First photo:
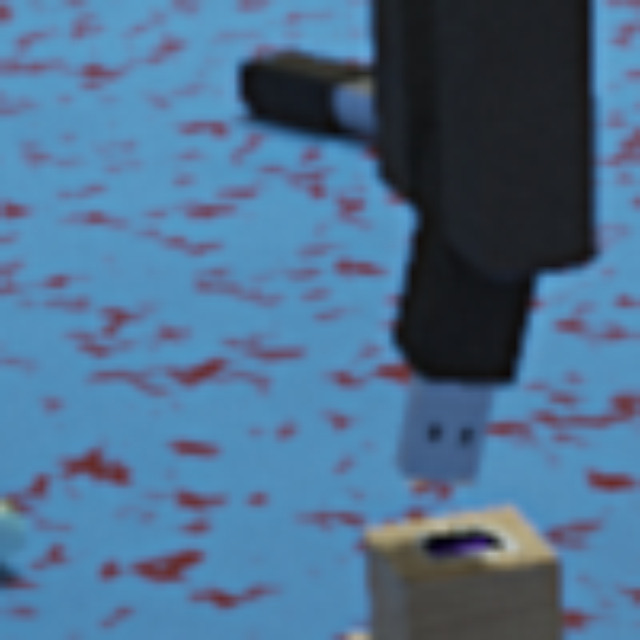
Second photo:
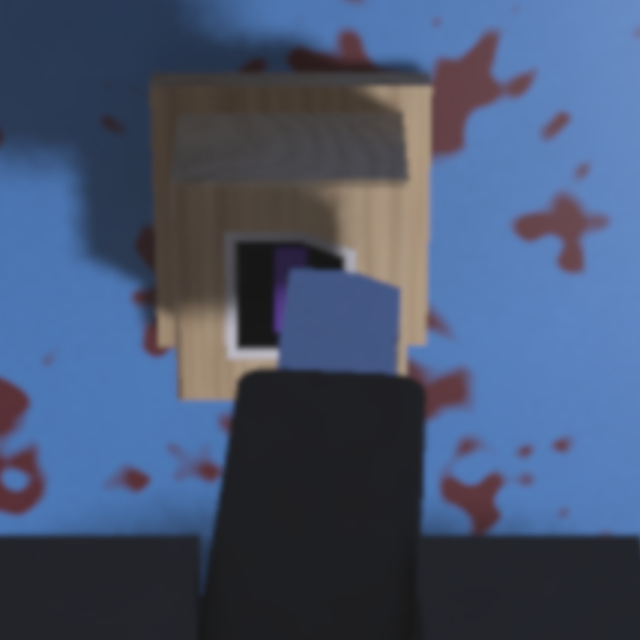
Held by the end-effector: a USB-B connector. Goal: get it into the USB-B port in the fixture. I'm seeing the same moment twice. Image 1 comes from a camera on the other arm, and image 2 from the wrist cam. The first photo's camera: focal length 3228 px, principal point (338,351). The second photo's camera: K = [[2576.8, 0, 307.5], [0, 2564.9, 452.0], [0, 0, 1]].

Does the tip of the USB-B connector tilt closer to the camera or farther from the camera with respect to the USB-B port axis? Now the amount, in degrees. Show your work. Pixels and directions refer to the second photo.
If it were straight, the USB-B connector would be seen about 26° from end-on
It's seen about 39° from end-on
Its back end leans 39 - 26 = 13° farther from the camera, so its tip points closer to the camera
Answer: closer, 13°
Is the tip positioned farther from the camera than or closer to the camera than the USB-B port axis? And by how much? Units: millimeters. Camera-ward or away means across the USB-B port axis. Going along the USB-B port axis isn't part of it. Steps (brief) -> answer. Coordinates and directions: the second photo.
The second photo: tip at (345,316), USB-B port at (290,295)
The first photo: tip at (430,470), USB-B port at (460,542)
Let g be the gap along the axis, d the offset away from the second photo's camera, and s the offset to the right in the second photo
s ≈ 3.8 mm
In the second photo it looks 1.3 mm out along the axis: 0.43 g + 0.9 d - 0.02 s = 1.3
In the first photo it looks 7.7 mm out along the axis: 0.93 g + 0.11 d + 0.35 s = 7.7
Solving: g = 7.1 mm, d = -1.8 mm
Answer: closer, 1.8 mm
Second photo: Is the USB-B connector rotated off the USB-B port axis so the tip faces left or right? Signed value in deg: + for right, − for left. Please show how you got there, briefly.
Tip at (345,316)
20 mm back along its center line: (322,521)
If it were straight, that would be at (350,461)
The difference has a component of 28.3 px left
At about 16.53 px/mm, that's 28.3 / 16.53 = 1.7 mm
Its back end leans asin(1.7 / 20) = 5° that way, so its tip points right
Answer: 5
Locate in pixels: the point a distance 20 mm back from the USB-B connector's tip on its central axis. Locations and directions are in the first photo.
(466,295)
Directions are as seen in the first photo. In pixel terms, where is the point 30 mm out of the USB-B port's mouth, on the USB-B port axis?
(446,271)
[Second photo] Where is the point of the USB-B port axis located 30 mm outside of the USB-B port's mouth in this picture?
(287,512)
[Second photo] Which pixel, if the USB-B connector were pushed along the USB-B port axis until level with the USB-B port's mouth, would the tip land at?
(344,271)
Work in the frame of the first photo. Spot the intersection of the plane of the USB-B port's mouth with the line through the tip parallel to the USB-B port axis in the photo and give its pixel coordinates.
(433,532)
